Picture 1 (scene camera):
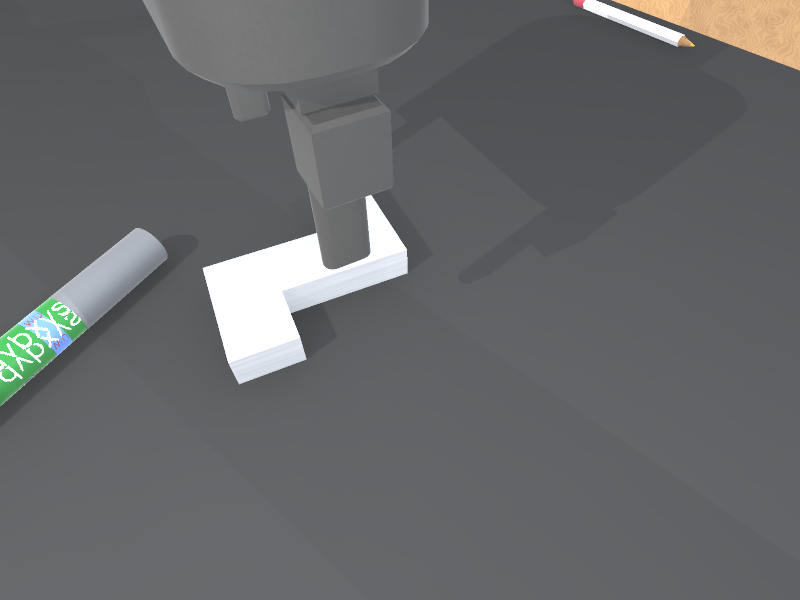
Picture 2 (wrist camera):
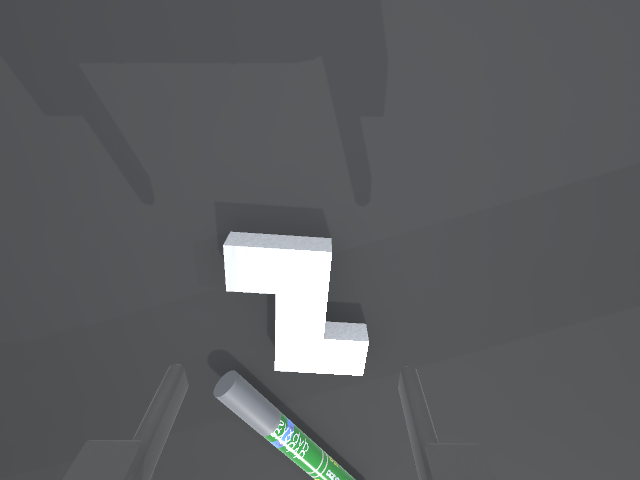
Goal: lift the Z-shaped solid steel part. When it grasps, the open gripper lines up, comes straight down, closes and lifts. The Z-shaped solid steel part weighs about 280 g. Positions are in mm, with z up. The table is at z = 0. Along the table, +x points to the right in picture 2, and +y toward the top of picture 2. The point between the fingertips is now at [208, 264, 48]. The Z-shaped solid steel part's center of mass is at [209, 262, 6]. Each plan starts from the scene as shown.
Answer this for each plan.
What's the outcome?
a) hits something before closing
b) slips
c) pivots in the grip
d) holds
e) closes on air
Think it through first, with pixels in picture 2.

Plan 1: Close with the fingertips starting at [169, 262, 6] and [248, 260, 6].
Open fingertips: [219, 307] and [382, 312]
Their height above the table: 6 mm
Way in: clear.
The fingers overlap it by 7 mm from their tips.
Width at the pads: 23 mm
Once gripped, the pads press on it head-on.
Weight: about 280 g
Center of mass: [301, 308], 2 mm horizontally from the middle of where it's gripped
The pads can hold that.
Answer: d

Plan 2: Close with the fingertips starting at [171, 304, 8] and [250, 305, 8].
Open fingertips: [211, 231] and [396, 231]
Their height above the table: 8 mm
Way in: clear.
The fingers overlap it by 5 mm from their tips.
They meet a corner or a slope.
That's too steep for friction to hold.
Answer: b

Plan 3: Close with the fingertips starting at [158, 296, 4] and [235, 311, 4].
Open fingertips: [185, 243] and [361, 214]
Their height above the table: 4 mm
Way in: clear.
The fingers overlap it by 9 mm from their tips.
They meet a corner or a slope.
That's too steep for friction to hold.
Answer: b

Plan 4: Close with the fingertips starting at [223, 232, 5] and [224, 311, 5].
Open fingertips: [331, 352] and [335, 214]
Their height above the table: 5 mm
Way in: a finger hits the Z-shaped solid steel part at [321, 366].
Answer: a

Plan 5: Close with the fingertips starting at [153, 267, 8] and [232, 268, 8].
Open fingertips: [184, 302] and [350, 302]
Their height above the table: 8 mm
Way in: clear.
The fingers overlap it by 5 mm from their tips.
Width at the pads: 23 mm
Once gripped, the pads press on it head-on.
Weight: about 280 g
Center of mass: [301, 308], 5 mm horizontally from the middle of where it's gripped
The pads can hold that.
Answer: d

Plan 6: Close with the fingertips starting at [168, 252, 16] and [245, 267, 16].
Open fingertips: [214, 338] and [380, 315]
Their height above the table: 16 mm
Way in: clear.
Between the pads: nothing. They close 3 mm short of it.
Answer: e
